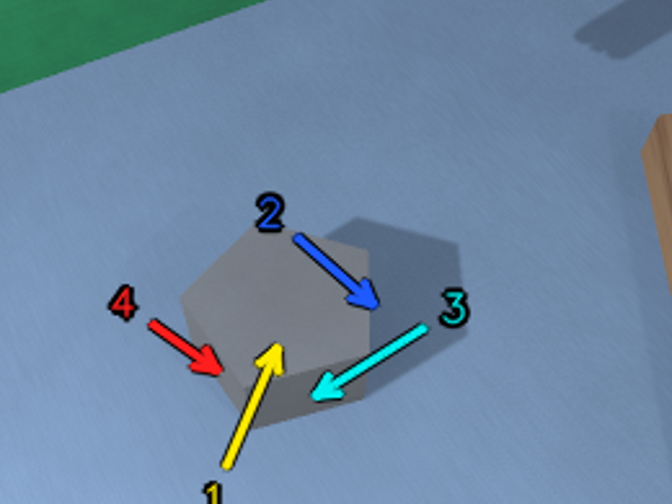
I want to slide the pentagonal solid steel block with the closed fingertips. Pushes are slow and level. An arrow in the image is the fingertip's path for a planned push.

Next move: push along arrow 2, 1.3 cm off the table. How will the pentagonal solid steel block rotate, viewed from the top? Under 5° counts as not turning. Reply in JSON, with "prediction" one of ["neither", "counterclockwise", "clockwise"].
{"prediction": "clockwise"}
